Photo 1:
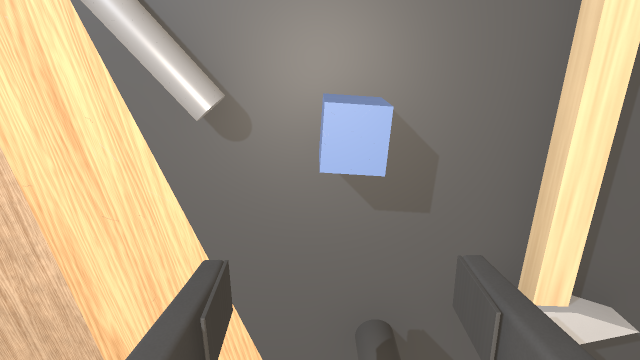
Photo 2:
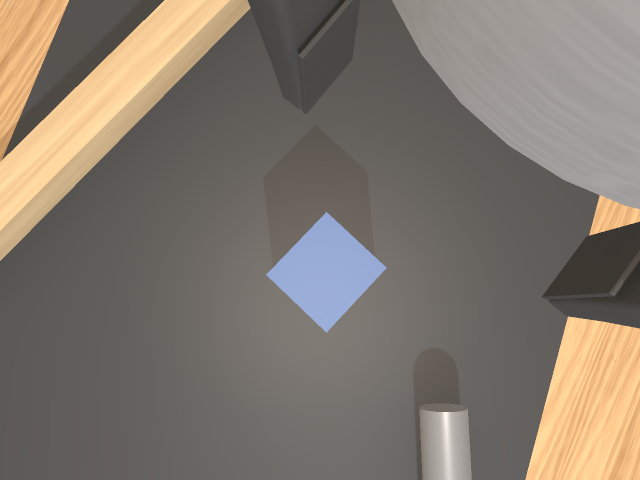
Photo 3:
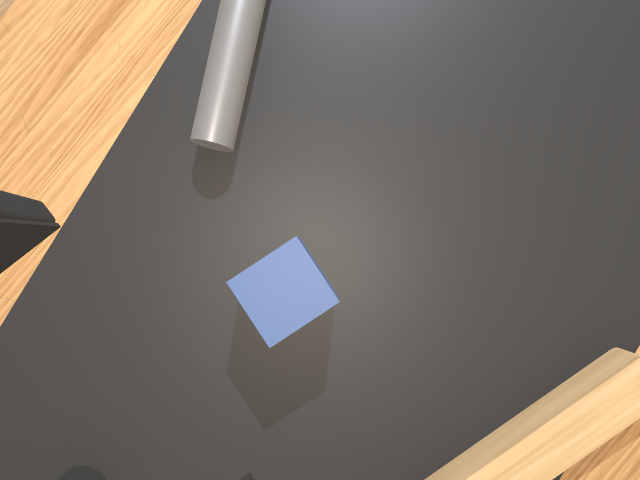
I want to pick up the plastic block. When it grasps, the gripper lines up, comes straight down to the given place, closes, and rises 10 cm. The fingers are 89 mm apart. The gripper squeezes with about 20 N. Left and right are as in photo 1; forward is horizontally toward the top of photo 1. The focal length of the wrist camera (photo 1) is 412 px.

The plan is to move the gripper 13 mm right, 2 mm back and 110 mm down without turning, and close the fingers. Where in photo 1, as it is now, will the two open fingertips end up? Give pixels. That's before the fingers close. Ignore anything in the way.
[283, 194] and [418, 192]

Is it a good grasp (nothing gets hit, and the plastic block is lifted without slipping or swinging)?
No

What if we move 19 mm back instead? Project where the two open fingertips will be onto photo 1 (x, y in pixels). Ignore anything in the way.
[234, 326] and [450, 321]

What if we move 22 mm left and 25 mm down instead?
[191, 255] and [387, 252]

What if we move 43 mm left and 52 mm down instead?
[166, 230] and [339, 227]

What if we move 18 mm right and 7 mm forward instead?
[274, 270] and [500, 266]

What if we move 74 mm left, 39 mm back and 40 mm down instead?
[105, 309] and [278, 306]

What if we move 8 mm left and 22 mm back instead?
[214, 332] and [429, 327]

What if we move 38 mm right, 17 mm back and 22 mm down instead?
[325, 289] and [517, 285]
